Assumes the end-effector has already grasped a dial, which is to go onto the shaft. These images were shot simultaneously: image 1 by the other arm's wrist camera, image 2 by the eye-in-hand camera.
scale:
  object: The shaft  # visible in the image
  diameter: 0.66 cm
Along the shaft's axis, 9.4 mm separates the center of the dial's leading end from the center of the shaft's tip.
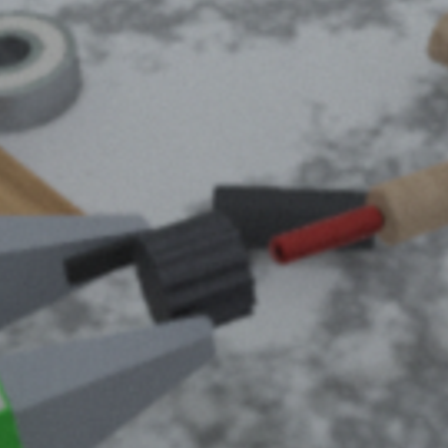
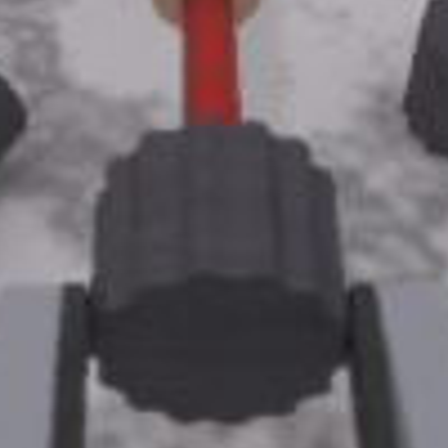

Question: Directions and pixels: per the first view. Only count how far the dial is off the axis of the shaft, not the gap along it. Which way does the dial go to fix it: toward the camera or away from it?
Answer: Away from the camera, 0.9 mm.

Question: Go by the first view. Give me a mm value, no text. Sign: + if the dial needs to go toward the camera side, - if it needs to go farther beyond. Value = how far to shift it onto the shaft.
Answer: -0.9

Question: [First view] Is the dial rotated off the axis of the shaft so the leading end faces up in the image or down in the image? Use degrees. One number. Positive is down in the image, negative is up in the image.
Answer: 1
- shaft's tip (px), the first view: (272, 254)
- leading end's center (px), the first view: (233, 263)
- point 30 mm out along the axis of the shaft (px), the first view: (145, 297)
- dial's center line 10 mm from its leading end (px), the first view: (190, 277)
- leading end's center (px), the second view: (216, 204)
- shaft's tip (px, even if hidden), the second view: (213, 148)
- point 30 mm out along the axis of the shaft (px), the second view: (224, 378)
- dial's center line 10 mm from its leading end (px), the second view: (218, 280)
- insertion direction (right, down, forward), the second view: [-0.04, -0.77, 0.64]
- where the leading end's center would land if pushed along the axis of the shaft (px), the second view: (213, 139)
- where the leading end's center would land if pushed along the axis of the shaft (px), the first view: (272, 249)

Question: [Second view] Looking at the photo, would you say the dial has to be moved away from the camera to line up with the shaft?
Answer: Yes

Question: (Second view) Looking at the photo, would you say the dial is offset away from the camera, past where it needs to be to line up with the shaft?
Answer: No
